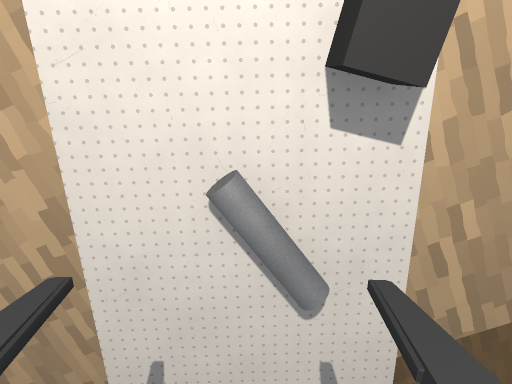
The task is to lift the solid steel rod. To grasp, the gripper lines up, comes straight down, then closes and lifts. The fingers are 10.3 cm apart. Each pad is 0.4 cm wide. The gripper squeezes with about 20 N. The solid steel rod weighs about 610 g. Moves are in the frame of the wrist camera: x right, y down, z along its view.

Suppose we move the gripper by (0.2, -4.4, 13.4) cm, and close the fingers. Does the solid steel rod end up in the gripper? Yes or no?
No

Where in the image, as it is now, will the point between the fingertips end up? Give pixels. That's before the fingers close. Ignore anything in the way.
(241, 176)

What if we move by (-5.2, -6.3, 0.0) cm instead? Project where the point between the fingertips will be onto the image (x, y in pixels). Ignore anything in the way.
(73, 102)

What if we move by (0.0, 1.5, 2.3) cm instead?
(226, 302)

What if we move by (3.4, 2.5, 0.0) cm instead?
(316, 355)

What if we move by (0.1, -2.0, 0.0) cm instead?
(224, 225)

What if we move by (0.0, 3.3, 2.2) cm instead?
(227, 346)

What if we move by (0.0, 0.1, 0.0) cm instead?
(221, 284)

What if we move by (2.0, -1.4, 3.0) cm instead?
(273, 233)

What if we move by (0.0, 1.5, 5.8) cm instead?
(232, 282)
